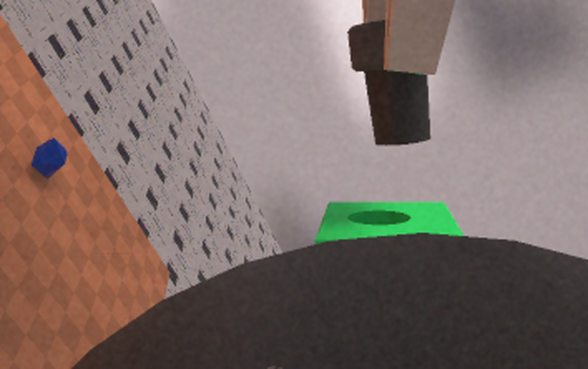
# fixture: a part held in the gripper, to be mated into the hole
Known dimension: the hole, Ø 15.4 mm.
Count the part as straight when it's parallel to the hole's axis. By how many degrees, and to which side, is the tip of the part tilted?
6.4° to the right
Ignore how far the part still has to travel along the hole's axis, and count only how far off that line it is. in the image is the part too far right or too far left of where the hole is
too far right
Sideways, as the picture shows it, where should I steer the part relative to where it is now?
Further left
